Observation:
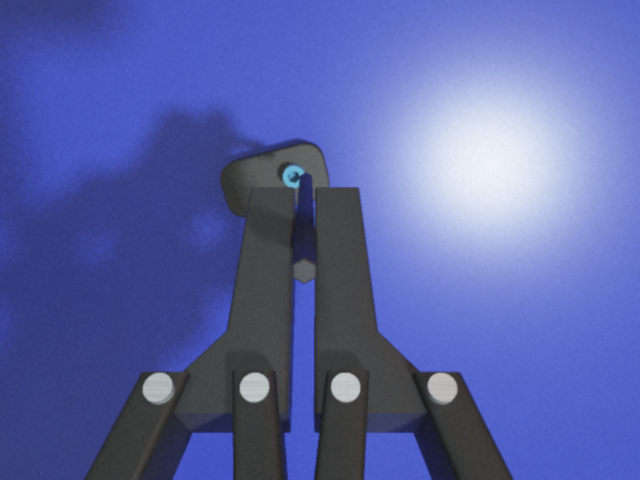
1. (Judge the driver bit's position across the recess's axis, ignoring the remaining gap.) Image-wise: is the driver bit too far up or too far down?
Too far up
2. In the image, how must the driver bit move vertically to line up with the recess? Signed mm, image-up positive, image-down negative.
-3.6 mm
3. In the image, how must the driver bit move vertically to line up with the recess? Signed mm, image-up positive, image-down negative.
-3.6 mm
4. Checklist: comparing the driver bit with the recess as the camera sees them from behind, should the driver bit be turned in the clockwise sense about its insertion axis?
No
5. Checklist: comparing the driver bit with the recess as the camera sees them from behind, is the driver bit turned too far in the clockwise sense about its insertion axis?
Yes
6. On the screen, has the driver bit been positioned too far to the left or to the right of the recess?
It has been positioned too far to the right.
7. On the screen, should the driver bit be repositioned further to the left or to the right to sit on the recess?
It should be repositioned further to the left.
